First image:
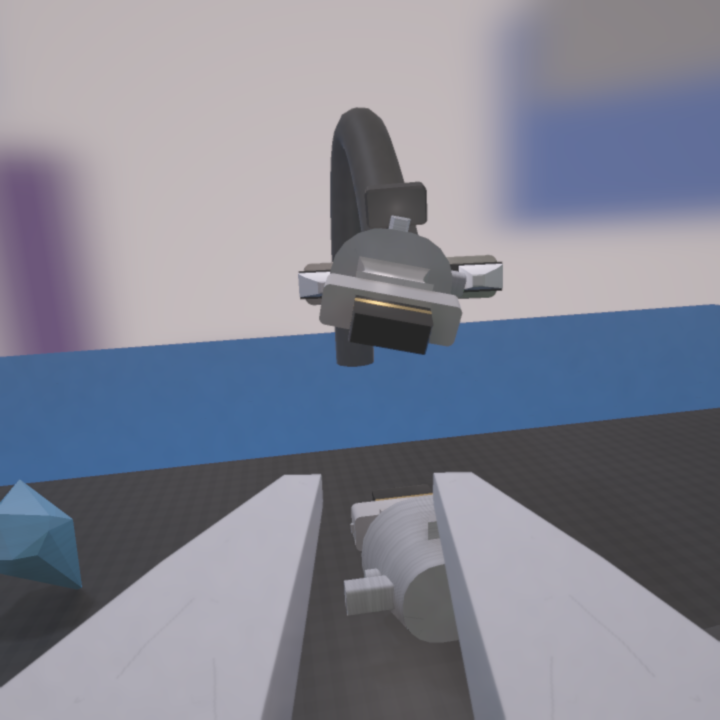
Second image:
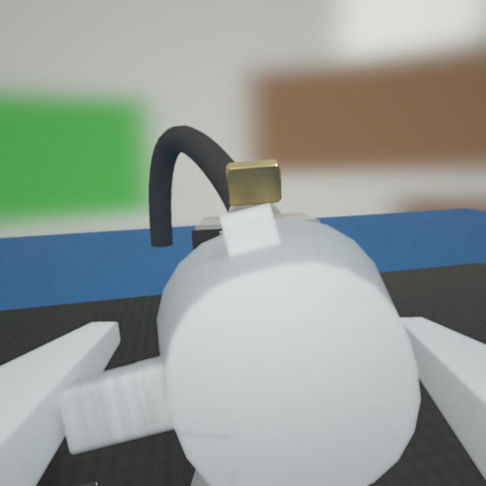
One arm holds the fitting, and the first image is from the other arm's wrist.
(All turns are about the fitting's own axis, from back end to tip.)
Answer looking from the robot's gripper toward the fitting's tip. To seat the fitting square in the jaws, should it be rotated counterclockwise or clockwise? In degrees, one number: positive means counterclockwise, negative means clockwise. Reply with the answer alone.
-13
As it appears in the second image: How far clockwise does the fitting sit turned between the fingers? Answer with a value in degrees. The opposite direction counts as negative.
-13
